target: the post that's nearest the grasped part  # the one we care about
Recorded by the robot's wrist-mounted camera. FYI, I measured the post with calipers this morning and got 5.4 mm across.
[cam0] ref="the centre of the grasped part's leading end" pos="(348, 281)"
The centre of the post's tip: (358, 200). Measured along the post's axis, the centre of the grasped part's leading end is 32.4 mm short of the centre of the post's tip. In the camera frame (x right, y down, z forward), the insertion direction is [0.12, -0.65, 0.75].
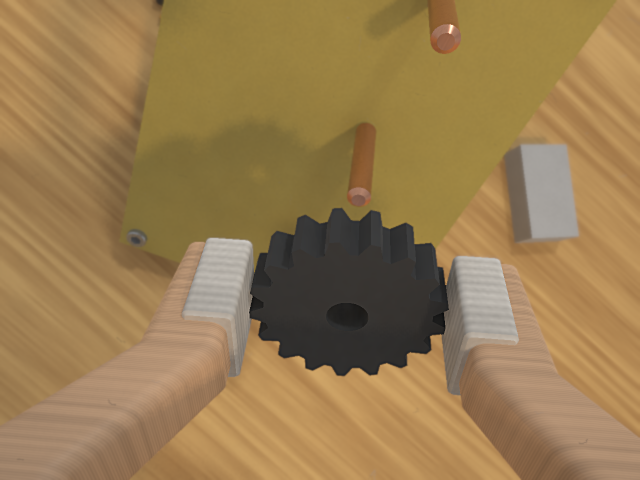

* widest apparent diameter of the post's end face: 14 px
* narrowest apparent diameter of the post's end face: 11 px
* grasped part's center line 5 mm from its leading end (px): (347, 303)
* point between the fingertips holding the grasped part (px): (349, 278)
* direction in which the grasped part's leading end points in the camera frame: [0.07, -0.66, 0.75]
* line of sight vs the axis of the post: 37.1°
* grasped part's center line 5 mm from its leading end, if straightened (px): (346, 303)
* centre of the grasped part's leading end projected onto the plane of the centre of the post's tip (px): (360, 174)

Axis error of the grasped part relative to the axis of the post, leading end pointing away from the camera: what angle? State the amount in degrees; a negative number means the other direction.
0.1

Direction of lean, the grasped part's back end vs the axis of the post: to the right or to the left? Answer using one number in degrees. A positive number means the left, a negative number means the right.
-2.5

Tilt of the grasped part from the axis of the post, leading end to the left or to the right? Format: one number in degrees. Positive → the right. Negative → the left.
-2.5

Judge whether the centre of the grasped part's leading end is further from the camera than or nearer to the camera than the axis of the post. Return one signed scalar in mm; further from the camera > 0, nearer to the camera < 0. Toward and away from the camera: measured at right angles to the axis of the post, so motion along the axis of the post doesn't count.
-7.0

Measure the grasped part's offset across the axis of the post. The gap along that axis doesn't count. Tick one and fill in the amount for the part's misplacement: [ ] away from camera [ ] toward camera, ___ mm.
Toward camera, 7.0 mm
